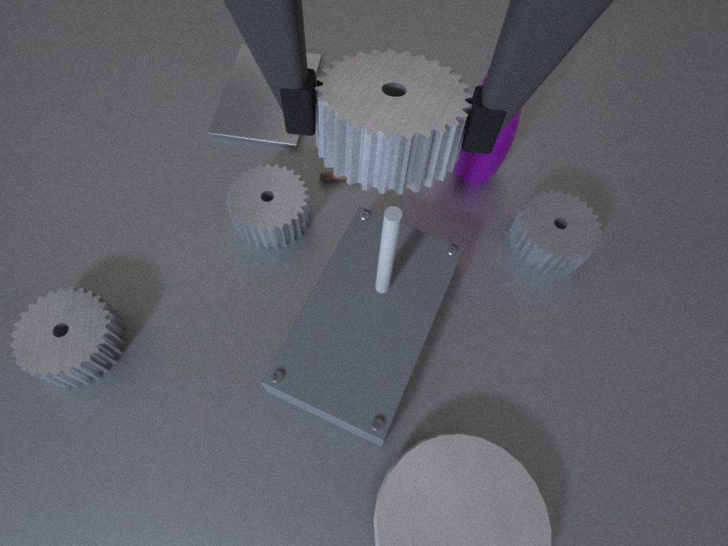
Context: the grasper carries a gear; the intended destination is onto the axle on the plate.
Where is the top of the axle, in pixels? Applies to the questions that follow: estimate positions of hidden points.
[393, 213]
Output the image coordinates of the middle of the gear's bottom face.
[387, 145]
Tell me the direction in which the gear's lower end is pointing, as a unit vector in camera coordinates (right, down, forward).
[-0.06, 0.61, 0.79]
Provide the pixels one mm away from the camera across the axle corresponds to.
2.2
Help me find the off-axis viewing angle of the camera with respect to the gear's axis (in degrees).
52.8°
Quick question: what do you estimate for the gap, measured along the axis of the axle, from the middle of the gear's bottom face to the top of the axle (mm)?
36.0 mm
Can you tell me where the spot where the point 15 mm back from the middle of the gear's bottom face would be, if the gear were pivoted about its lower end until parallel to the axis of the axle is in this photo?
[391, 110]
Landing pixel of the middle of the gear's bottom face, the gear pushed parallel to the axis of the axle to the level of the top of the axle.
[380, 208]
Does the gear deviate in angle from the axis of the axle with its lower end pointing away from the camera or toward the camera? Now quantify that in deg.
Toward, 11.2°
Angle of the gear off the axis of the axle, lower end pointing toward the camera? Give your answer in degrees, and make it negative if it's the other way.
11.2
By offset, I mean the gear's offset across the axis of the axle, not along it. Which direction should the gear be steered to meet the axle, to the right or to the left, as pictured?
It should be steered to the right.
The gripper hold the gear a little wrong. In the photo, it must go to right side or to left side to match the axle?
Right side
